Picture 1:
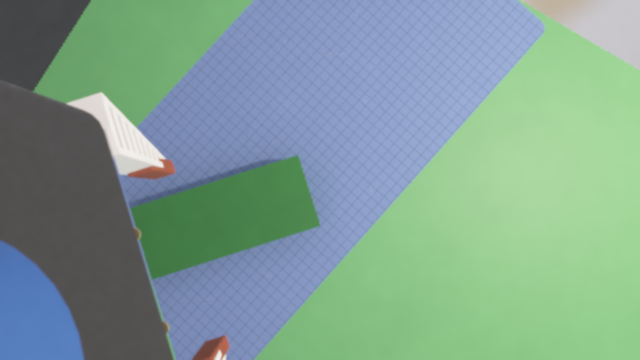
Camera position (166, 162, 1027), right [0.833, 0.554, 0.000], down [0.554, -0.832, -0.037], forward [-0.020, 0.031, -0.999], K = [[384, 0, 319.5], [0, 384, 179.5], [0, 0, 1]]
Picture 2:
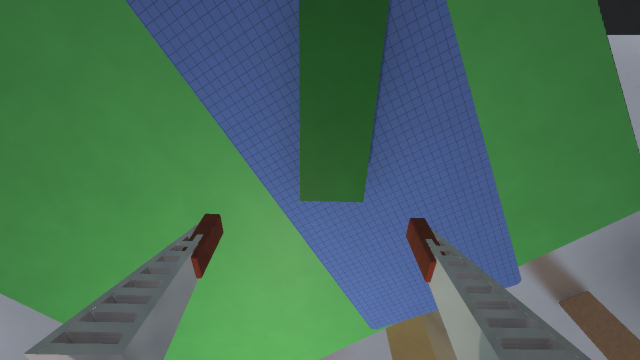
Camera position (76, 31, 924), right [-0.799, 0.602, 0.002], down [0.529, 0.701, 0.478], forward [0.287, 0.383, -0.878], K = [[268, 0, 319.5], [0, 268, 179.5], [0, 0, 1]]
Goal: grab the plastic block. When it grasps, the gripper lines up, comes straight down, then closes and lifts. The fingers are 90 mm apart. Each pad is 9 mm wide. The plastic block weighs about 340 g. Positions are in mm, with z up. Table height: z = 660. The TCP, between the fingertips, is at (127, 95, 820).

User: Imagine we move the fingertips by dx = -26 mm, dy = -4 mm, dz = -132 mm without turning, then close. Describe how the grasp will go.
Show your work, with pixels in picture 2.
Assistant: Open fingertips: (287, 113) and (388, 115)
Their height above the table: 28 mm
Way in: clear.
The fingers overlap it by 6 mm from their tips.
Width at the pads: 64 mm
Once gripped, the pads press on it head-on.
Weight: about 340 g
Center of mass: (335, 113), 2 mm horizontally from the middle of where it's gripped
The pads can hold that.
Answer: It's held firmly, and lifts cleanly.
